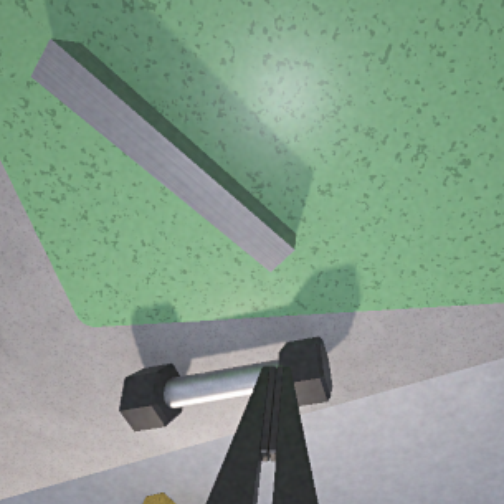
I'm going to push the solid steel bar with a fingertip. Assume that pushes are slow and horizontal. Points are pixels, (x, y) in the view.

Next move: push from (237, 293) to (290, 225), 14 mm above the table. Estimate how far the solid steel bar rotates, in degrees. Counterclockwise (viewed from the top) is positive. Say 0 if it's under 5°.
18
